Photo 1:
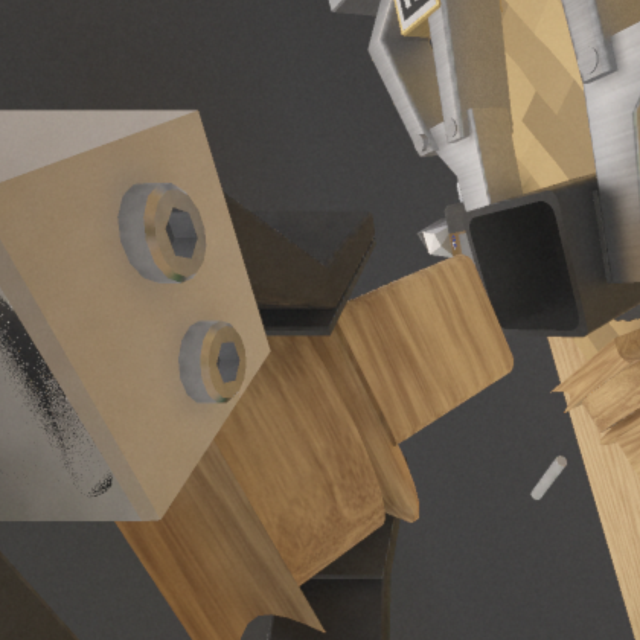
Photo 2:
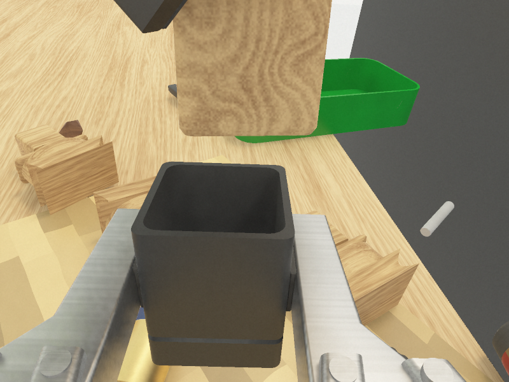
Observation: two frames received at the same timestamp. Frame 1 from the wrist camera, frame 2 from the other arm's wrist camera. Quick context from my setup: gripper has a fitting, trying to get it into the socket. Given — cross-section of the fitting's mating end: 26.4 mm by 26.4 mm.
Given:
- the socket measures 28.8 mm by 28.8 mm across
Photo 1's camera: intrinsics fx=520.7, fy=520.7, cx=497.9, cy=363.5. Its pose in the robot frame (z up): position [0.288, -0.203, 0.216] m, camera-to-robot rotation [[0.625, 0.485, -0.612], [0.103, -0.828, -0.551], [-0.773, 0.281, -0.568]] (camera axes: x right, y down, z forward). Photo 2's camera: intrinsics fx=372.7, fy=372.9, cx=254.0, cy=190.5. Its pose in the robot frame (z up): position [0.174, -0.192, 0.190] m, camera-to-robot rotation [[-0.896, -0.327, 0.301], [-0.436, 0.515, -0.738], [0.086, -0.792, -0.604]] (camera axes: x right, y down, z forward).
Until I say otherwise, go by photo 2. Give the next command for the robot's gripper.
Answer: Tilt the fitting's tail end 2 degrees toward the viewer, pivoting on its tip. Roll it 8 degrees clockwise, as seen from its tail end. Move the fitting 5 mm to the left and 5 mm toward the viewer. Then guide it straight in.
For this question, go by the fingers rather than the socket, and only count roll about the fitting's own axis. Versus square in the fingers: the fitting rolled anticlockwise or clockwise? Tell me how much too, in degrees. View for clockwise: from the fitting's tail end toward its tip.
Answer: 30 degrees anticlockwise
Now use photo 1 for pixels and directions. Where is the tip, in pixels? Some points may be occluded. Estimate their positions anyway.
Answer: [460, 319]
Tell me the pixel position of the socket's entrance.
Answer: [521, 271]
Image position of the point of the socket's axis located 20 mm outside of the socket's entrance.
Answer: [455, 300]
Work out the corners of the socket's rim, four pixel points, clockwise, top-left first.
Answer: [466, 219], [551, 198], [582, 330], [497, 329]
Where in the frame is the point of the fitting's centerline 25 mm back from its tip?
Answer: [366, 368]
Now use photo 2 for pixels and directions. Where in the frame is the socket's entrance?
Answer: [219, 194]
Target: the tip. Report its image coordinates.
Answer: [243, 116]
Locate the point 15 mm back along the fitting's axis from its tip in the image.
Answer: [244, 42]
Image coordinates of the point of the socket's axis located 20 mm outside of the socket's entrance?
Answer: [218, 108]
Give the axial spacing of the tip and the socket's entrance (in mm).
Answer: 17
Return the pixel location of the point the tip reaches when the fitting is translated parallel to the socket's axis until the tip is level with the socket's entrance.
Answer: [241, 183]
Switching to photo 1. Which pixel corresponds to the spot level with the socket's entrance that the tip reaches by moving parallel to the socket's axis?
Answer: [512, 294]
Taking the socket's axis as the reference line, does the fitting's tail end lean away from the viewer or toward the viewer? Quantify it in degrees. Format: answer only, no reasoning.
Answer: 1 degree away
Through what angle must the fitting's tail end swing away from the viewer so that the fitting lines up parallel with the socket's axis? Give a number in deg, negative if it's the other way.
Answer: -1
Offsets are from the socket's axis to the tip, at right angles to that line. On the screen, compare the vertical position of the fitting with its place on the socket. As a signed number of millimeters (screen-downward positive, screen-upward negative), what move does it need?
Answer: -4 mm
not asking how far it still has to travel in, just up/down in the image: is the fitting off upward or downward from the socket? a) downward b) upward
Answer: a
